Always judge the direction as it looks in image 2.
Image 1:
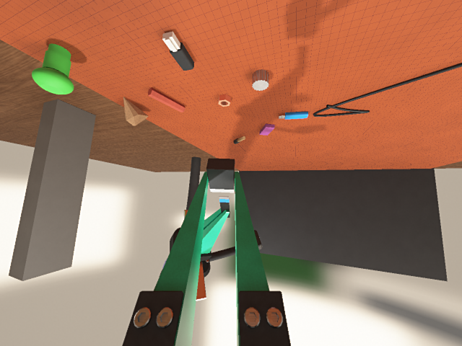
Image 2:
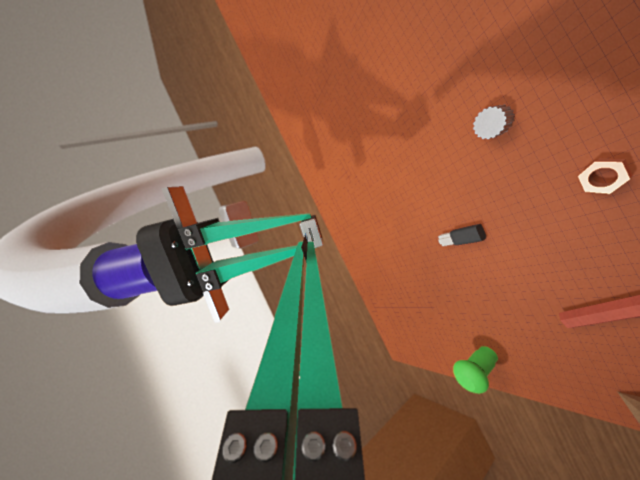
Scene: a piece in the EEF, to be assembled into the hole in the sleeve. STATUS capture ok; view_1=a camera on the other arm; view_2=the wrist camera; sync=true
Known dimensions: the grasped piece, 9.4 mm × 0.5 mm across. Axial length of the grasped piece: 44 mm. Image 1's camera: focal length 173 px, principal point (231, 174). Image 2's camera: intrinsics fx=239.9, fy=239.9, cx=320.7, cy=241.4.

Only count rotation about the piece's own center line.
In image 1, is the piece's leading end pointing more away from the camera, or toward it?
toward
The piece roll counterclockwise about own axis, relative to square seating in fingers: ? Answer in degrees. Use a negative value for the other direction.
16
